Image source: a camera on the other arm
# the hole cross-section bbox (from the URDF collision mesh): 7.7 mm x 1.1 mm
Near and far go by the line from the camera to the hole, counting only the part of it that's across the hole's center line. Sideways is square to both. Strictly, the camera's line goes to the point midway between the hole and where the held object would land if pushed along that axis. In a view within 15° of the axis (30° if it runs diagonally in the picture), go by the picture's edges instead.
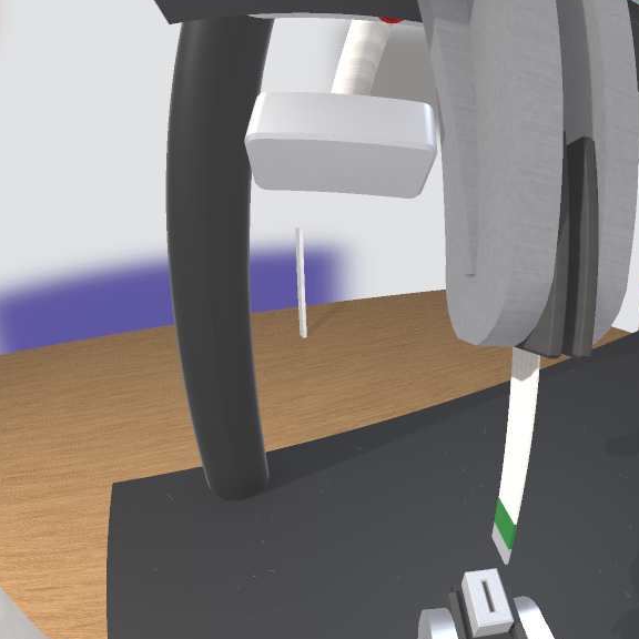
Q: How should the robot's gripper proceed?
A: Tilt the gripped part's rear end 5° right, pivoting on its tip. Twist it 3° clockwise, as seen from its rear end. Move the gripped part 1 mm right and 2 mm towards the camera. Then slide it straight in.
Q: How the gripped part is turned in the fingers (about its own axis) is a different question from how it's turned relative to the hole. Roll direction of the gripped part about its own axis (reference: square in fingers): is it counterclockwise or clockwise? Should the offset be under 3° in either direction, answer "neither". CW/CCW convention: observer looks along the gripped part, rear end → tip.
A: neither
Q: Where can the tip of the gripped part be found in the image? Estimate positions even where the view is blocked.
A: (499, 549)
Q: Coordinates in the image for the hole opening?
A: (489, 595)
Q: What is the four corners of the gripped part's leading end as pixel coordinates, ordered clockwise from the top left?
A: (491, 536), (494, 535), (508, 563), (505, 564)
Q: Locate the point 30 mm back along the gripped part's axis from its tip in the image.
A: (522, 400)
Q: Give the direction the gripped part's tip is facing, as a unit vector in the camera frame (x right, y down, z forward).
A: [0.08, 0.96, 0.27]
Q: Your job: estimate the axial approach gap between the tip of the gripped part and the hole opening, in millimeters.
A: 12 mm
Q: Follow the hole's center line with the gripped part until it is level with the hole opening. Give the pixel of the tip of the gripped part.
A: (485, 586)
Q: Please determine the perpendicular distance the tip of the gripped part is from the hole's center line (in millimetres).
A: 2 mm
